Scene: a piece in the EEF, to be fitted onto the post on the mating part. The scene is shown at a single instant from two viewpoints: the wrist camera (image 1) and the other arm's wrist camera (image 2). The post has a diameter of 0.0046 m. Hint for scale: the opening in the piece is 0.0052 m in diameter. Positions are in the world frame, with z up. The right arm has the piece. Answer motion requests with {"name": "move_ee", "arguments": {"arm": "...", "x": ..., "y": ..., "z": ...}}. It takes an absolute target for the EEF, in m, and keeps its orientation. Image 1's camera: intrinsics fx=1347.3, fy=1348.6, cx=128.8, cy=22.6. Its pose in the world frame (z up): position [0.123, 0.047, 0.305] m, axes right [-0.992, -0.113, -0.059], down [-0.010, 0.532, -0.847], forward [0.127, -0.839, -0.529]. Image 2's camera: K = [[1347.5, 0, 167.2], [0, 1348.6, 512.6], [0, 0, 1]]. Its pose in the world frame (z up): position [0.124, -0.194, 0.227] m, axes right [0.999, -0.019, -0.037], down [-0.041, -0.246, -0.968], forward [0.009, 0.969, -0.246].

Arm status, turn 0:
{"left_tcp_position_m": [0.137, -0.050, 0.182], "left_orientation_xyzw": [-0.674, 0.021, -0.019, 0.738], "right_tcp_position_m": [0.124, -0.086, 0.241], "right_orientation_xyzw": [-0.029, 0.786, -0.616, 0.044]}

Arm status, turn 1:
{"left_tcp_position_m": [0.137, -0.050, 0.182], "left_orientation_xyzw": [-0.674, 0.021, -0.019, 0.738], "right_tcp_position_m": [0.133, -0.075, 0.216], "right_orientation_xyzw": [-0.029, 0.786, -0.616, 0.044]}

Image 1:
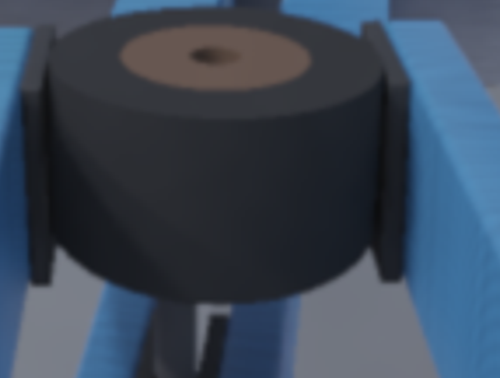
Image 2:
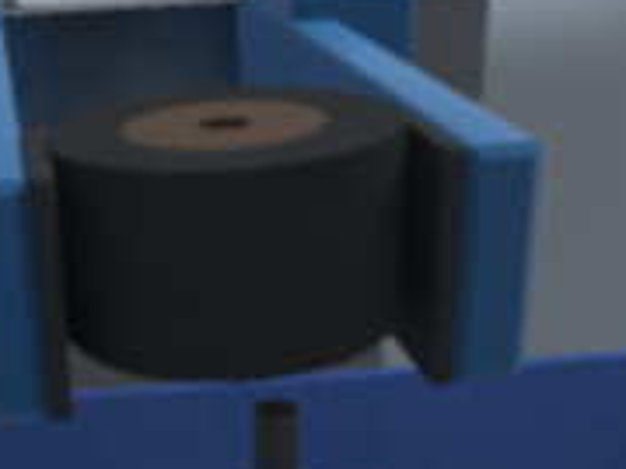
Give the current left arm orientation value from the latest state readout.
[-0.674, 0.021, -0.019, 0.738]
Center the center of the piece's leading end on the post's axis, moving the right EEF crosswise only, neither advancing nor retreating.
{"name": "move_ee", "arguments": {"arm": "right", "x": 0.137, "y": -0.078, "z": 0.215}}
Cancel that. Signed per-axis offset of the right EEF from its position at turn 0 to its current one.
[0.009, 0.011, -0.025]
